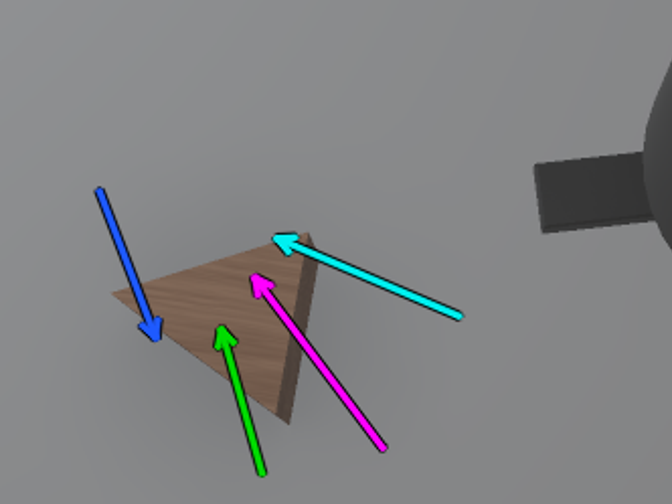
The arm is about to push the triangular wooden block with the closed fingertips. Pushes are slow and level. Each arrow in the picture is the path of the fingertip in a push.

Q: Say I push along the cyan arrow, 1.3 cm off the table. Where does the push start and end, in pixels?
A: From (459, 316) to (277, 238)

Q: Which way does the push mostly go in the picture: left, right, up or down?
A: left

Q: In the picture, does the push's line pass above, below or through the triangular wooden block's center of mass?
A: Above it

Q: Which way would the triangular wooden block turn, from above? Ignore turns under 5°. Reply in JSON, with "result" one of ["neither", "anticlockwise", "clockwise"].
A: {"result": "anticlockwise"}
